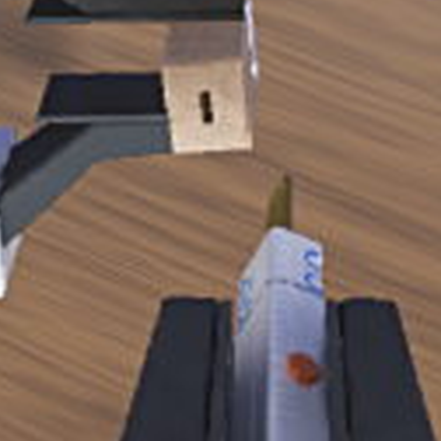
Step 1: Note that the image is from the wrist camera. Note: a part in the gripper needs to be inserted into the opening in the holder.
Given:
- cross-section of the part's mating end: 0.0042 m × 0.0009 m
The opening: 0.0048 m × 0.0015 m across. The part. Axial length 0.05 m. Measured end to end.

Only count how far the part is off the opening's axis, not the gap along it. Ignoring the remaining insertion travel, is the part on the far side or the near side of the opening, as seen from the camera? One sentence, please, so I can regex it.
It is on the near side.
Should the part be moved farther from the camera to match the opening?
Yes
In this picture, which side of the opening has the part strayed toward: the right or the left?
It has strayed toward the right.
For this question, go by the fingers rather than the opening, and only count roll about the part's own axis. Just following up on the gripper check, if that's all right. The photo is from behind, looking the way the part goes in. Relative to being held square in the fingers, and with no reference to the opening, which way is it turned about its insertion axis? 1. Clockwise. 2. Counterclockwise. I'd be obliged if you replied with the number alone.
1
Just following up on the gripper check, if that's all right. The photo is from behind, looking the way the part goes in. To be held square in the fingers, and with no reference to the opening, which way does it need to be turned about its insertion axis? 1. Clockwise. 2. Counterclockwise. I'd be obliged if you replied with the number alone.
2
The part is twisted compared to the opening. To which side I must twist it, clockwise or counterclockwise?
Counterclockwise
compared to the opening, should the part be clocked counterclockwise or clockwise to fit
counterclockwise
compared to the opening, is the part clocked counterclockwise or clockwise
clockwise
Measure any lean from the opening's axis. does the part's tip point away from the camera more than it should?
yes
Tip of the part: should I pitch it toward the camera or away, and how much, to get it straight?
Toward, 1.9°
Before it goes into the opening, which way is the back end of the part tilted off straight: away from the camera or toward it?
The back end is tilted 1.9° toward the camera.
